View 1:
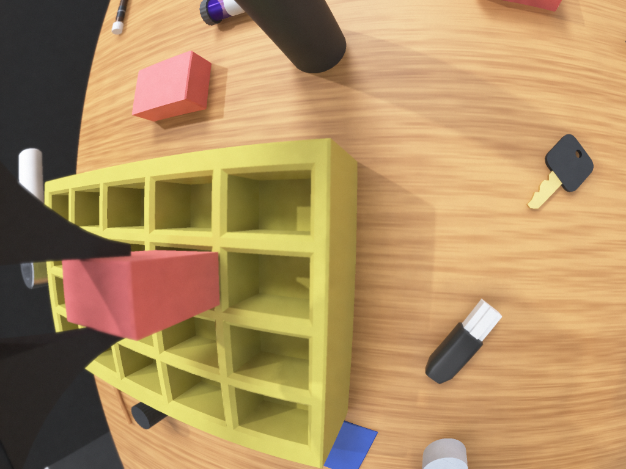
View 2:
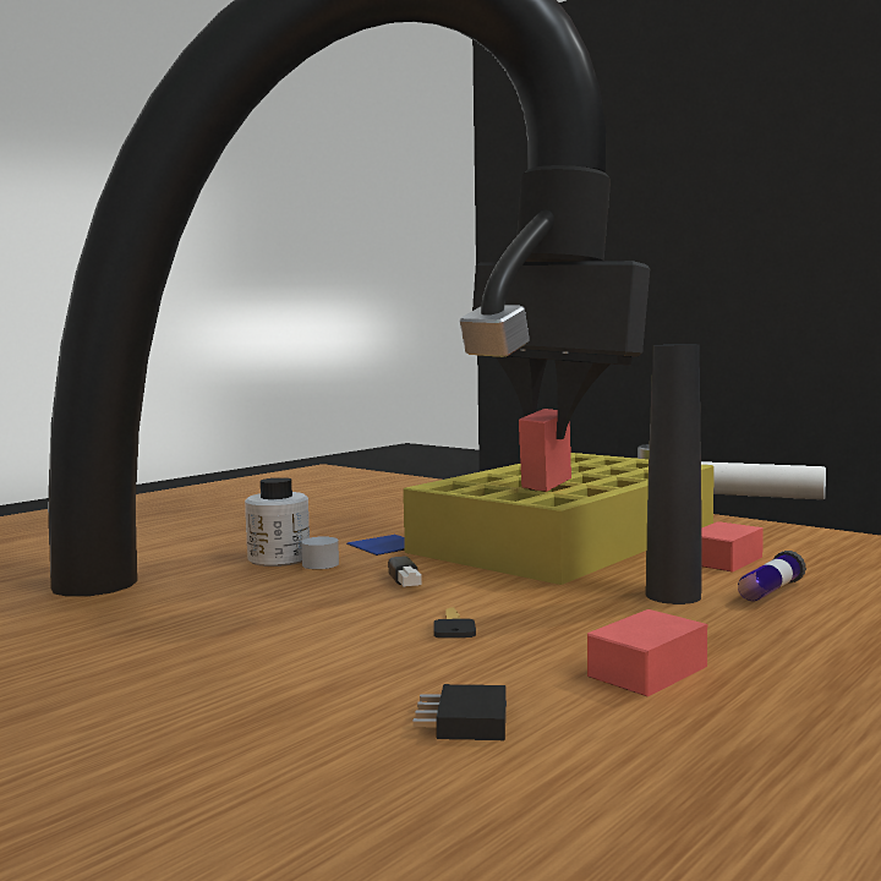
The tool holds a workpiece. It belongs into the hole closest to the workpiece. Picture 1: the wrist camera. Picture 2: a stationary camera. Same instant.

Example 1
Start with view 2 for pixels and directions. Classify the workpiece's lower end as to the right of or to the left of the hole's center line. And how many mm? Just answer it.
left, 3.3 mm

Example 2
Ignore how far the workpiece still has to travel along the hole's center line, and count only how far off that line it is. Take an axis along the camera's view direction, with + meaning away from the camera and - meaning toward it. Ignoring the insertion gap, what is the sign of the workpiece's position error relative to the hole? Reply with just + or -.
-

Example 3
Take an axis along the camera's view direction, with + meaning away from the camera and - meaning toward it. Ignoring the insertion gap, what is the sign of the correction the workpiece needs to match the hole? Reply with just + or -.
+

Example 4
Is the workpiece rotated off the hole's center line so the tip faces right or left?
right

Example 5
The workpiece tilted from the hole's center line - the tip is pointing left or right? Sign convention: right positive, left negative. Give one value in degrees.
2

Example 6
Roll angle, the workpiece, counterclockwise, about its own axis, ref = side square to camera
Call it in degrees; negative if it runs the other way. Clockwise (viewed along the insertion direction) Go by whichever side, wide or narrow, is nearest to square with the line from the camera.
-33

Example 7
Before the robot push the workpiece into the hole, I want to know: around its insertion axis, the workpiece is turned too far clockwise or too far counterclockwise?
Too far counterclockwise

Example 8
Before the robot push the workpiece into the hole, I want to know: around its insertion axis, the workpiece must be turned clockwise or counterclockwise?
Clockwise

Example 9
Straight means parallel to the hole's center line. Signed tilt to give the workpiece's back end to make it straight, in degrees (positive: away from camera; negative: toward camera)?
+9°

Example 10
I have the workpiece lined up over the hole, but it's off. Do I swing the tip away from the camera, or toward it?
Toward the camera.
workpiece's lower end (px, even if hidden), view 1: [185, 276]
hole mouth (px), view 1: [179, 274]
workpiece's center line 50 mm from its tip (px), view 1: [92, 295]
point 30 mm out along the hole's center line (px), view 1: [125, 287]
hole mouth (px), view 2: [551, 486]
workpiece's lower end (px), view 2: [546, 483]
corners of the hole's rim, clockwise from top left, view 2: [524, 488], [551, 481], [578, 484], [551, 491]
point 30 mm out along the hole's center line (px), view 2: [551, 444]
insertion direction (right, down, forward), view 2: [0.02, 0.99, 0.12]
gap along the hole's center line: 2.9 mm
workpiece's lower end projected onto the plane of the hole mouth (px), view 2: [546, 487]
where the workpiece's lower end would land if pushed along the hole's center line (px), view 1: [190, 275]

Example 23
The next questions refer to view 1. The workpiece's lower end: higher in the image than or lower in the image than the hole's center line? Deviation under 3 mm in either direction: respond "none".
none

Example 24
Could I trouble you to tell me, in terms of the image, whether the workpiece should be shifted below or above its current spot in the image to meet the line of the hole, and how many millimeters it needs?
Above, 1.3 mm
